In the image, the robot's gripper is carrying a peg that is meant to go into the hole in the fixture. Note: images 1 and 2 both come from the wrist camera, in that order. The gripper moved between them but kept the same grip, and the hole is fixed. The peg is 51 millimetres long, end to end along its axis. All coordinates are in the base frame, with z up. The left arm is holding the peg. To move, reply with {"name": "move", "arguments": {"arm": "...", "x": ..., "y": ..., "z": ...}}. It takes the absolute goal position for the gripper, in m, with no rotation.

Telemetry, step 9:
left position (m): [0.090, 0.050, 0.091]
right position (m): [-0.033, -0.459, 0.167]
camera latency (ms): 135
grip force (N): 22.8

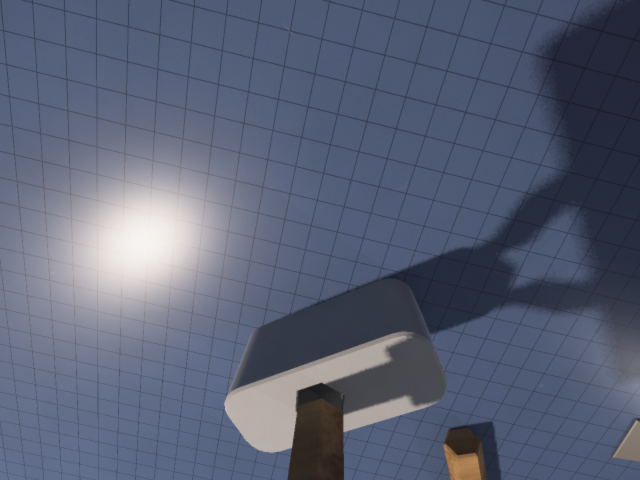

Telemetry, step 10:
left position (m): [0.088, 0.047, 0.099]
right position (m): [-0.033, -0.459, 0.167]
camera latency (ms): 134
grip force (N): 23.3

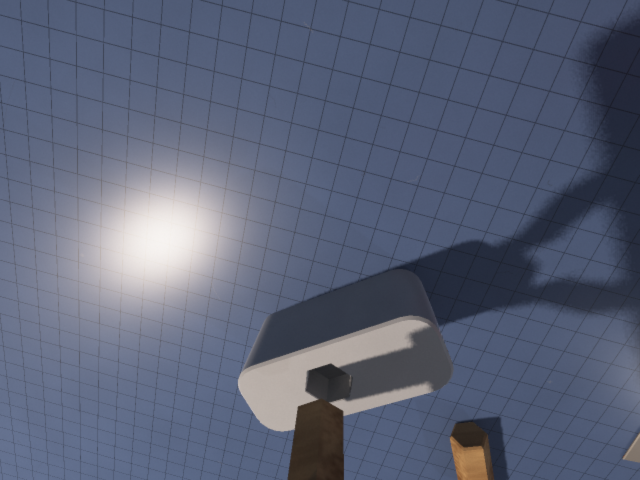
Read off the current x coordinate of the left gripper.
0.088
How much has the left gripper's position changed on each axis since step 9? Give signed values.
[-0.002, -0.003, 0.008]
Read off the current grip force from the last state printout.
23.3 N
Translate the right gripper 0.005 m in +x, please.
{"name": "move", "arguments": {"arm": "right", "x": -0.028, "y": -0.459, "z": 0.167}}
